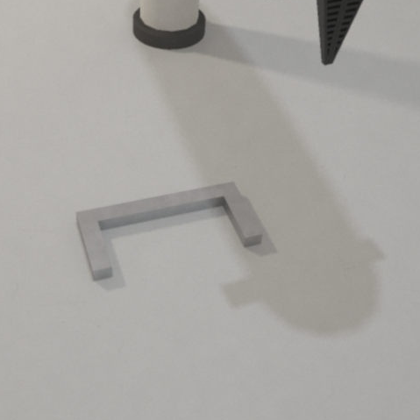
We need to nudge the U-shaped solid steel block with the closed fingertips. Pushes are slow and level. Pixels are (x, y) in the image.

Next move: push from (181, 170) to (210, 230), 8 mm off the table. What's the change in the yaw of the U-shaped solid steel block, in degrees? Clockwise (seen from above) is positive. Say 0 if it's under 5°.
29
